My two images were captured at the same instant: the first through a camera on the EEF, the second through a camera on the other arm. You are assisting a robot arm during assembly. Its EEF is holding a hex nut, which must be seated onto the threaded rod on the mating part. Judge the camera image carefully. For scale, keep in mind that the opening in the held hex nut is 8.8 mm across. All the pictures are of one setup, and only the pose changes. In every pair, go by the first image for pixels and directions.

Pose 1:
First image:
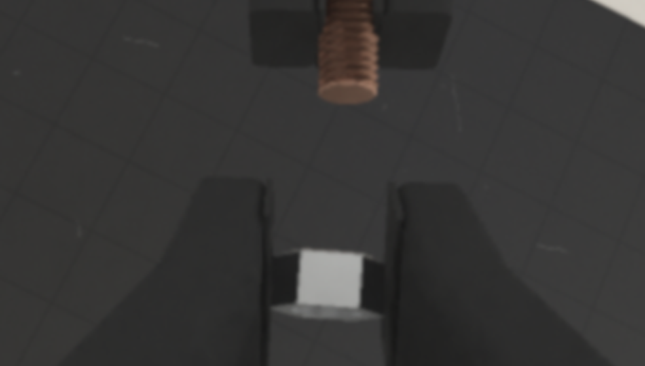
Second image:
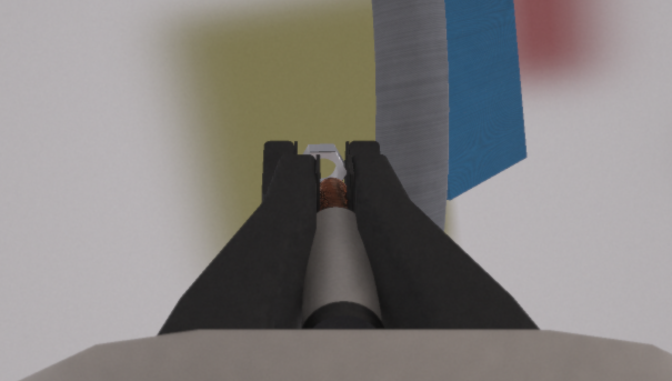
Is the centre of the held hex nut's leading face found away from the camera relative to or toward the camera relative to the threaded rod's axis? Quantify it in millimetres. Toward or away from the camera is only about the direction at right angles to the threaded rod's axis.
toward, 2 mm
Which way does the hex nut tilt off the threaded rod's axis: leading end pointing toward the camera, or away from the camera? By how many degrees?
toward, 3 deg
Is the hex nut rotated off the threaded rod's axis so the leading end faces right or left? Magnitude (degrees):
right, 4 deg
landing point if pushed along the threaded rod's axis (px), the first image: [332, 88]
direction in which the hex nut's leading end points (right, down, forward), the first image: [0.08, -0.98, 0.16]

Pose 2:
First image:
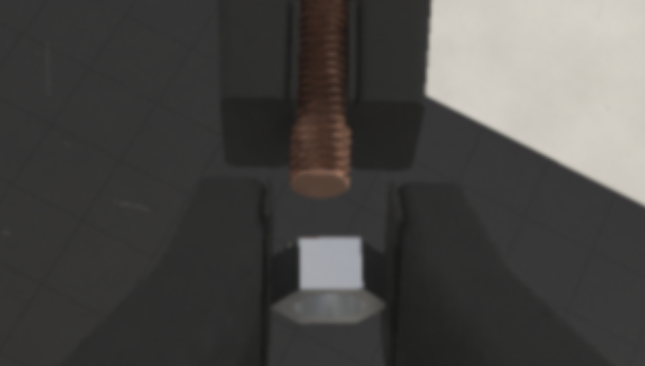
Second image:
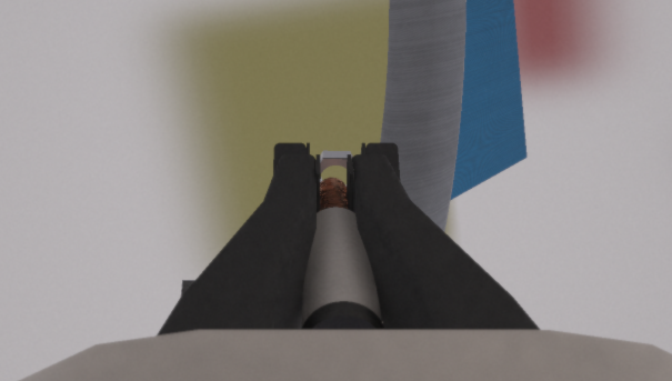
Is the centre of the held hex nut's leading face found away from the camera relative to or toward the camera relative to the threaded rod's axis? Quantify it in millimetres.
0 mm
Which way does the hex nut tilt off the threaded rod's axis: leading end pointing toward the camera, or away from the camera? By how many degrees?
0 deg
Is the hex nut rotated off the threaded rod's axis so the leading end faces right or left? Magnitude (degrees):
left, 3 deg
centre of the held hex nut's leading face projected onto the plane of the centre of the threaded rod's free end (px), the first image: [329, 184]
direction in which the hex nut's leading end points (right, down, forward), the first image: [-0.02, -0.93, 0.36]
